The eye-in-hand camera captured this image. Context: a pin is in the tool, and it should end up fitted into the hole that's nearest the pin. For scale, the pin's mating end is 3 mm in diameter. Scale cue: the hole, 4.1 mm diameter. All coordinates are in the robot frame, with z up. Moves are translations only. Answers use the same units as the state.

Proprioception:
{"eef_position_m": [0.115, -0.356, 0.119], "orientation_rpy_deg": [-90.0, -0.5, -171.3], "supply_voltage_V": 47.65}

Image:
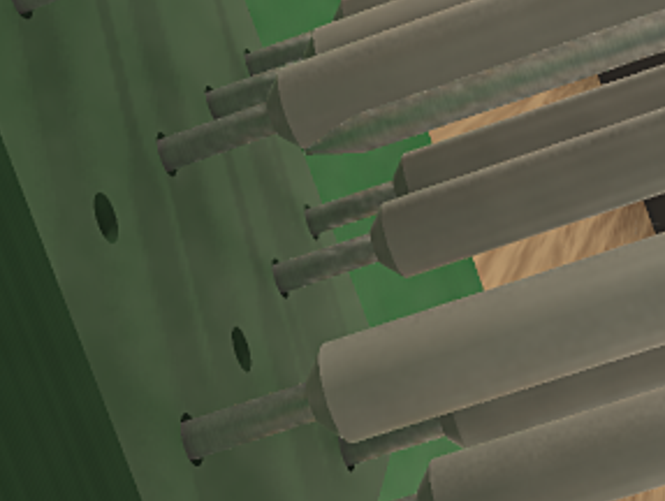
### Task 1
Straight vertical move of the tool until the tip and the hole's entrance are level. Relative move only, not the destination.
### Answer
[0.000, 0.000, -0.017]
